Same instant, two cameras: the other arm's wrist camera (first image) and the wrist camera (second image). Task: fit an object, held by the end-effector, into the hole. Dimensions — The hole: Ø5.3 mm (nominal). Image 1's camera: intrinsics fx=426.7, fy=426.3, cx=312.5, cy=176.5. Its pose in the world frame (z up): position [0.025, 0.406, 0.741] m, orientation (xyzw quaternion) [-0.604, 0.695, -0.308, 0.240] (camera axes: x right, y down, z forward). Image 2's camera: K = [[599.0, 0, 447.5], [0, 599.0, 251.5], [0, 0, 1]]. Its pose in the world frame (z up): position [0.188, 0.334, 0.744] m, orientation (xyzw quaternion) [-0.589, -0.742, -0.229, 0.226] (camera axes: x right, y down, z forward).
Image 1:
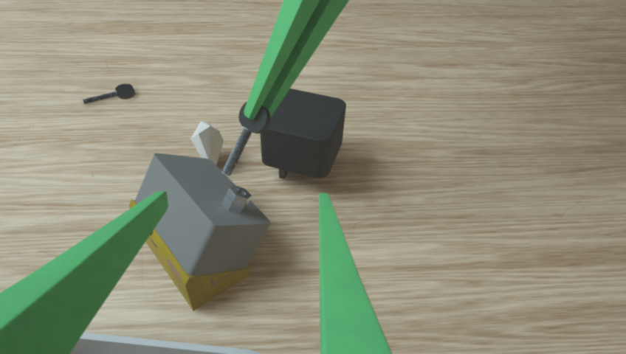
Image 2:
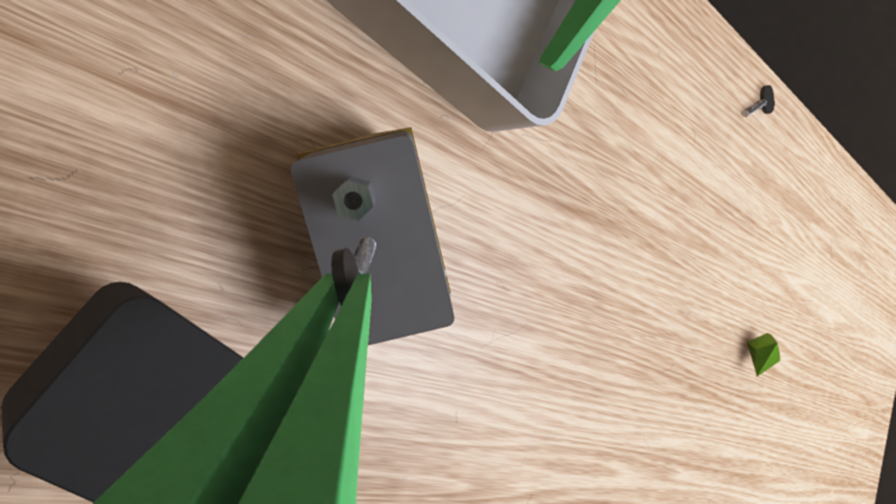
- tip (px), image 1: x=226, y=173
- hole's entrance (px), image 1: x=240, y=191
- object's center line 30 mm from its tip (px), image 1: x=253, y=119
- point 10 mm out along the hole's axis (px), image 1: x=249, y=174
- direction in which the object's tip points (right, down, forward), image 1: [-0.47, 0.86, 0.19]
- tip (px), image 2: x=367, y=245
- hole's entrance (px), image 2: x=353, y=200
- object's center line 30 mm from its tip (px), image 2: x=350, y=286
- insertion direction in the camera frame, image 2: [-0.06, -0.25, 0.97]
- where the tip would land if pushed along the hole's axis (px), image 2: x=368, y=243
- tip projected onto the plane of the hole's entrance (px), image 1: x=224, y=176

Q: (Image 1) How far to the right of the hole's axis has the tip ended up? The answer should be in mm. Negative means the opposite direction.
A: -10.1

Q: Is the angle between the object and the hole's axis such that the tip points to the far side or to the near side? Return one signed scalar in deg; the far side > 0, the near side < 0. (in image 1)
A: -6

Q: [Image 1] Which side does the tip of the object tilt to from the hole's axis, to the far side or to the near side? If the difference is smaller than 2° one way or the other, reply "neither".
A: near side

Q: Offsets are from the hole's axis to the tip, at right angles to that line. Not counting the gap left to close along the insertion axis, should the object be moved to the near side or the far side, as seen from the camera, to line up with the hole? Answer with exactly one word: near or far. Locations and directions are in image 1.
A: near

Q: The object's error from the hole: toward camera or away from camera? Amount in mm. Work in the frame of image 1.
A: Away from camera, 8.3 mm.

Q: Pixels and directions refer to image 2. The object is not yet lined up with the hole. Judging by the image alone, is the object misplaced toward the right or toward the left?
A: Toward the right
